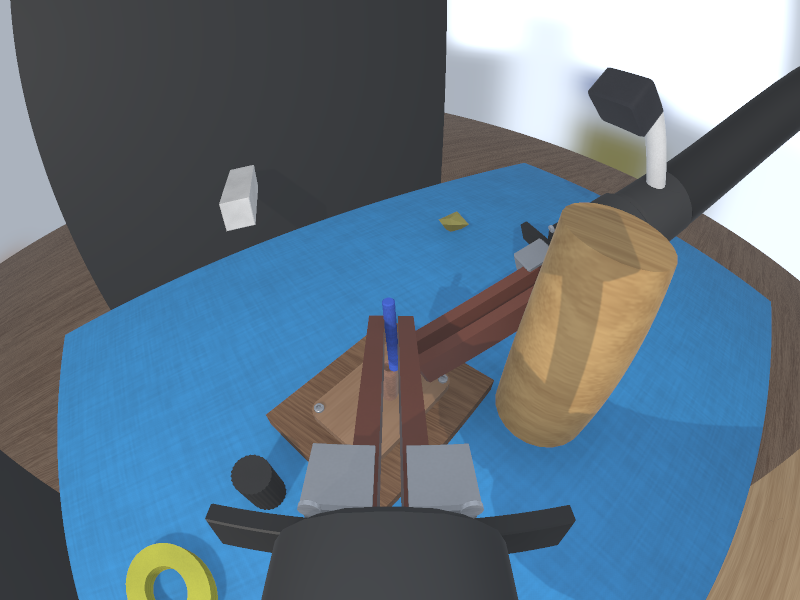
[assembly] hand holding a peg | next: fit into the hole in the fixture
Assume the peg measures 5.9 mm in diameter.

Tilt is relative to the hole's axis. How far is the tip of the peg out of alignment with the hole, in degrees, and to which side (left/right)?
3.2 degrees, right

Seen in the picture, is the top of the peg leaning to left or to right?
left

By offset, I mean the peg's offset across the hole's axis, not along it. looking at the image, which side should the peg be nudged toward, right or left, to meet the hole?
left

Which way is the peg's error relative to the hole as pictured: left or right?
Right

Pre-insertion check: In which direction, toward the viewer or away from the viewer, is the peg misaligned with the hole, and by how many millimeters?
Toward the viewer, 2.5 mm

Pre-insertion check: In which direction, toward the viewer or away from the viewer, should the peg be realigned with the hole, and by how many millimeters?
Away from the viewer, 2.5 mm
